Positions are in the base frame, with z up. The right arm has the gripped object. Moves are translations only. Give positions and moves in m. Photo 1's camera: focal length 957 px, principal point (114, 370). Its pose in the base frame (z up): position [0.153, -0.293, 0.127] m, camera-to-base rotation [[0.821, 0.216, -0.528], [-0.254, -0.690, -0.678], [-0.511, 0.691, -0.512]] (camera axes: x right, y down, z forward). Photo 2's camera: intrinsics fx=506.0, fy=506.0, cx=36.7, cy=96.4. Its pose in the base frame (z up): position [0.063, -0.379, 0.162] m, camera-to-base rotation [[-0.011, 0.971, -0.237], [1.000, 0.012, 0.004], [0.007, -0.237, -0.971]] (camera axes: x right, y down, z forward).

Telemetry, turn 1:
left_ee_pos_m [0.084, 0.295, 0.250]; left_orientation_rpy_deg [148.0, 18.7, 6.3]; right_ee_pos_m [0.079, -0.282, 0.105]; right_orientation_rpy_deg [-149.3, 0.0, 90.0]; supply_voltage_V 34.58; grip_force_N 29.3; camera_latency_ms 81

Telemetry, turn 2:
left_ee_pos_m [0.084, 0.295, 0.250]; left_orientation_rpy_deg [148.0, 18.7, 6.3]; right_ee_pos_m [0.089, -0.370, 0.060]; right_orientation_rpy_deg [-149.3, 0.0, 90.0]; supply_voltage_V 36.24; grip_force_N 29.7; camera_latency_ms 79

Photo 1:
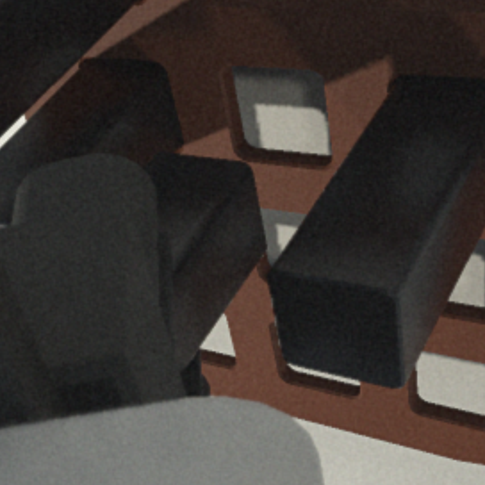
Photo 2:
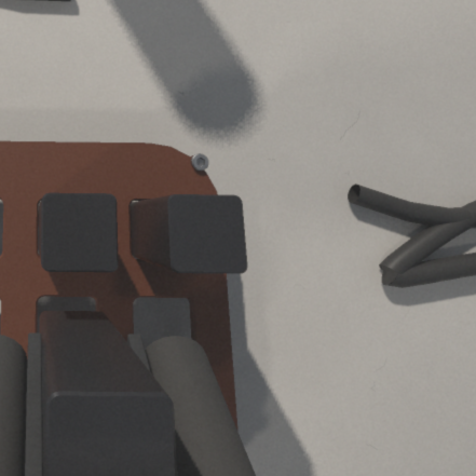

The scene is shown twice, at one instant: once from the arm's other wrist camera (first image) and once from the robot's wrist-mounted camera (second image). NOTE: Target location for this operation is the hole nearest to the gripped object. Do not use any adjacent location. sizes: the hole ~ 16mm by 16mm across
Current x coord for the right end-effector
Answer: 0.089
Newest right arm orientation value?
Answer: [-149.3, 0.0, 90.0]
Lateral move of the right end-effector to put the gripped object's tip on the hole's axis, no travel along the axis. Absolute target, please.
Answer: [0.089, -0.370, 0.060]
